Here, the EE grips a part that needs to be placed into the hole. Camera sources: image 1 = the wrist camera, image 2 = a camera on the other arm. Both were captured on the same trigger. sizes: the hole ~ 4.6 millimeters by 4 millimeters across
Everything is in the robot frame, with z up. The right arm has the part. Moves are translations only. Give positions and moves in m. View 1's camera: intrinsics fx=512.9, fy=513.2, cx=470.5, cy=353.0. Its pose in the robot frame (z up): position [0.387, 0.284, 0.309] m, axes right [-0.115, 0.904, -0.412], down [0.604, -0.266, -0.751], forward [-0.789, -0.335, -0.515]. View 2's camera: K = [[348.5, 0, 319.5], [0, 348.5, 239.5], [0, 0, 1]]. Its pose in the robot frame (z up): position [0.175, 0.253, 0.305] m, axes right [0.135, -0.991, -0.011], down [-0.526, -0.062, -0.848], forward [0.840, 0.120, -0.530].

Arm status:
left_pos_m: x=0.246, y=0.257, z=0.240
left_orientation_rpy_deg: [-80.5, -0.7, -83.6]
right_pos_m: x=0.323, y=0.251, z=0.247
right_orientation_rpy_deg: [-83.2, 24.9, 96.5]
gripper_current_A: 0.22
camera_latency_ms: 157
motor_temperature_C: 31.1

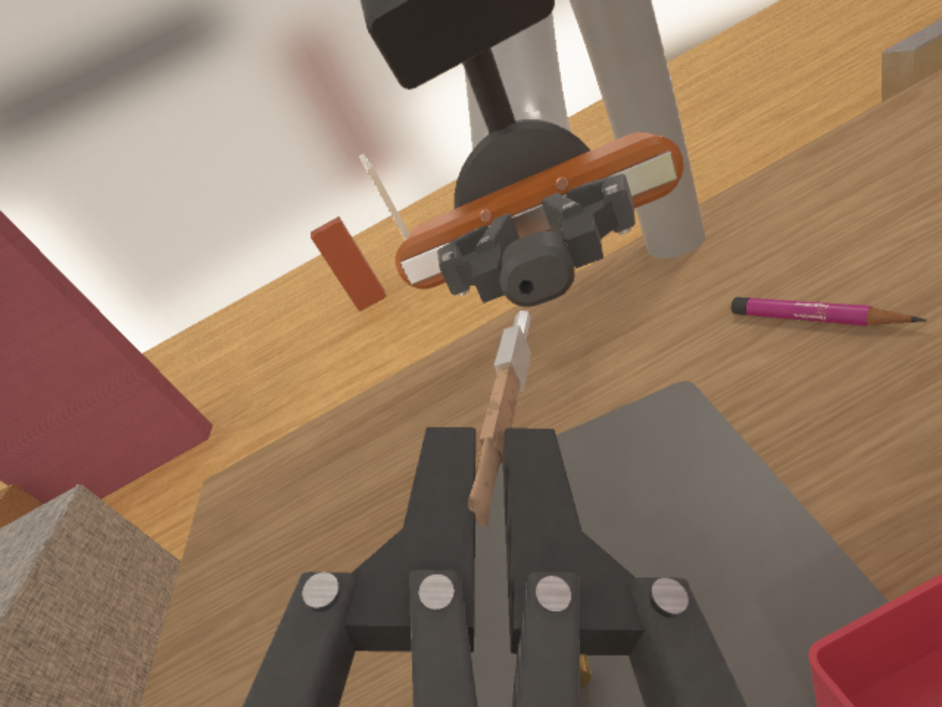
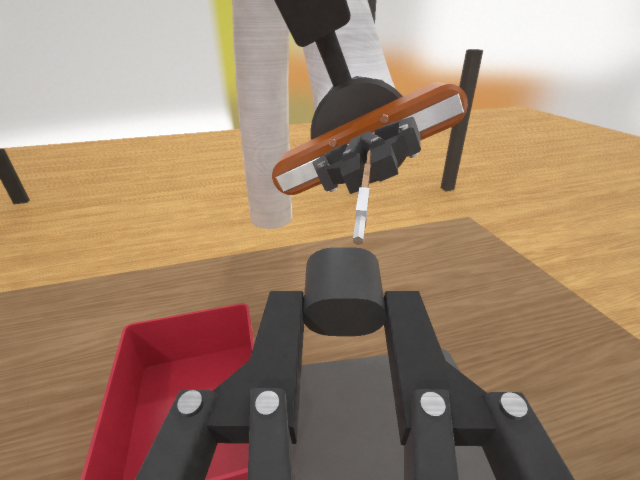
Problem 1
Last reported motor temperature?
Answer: 31.1 C
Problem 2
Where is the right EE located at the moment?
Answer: x=0.323, y=0.251, z=0.247
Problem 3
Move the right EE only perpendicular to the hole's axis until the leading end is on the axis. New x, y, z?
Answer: x=0.322, y=0.253, z=0.250
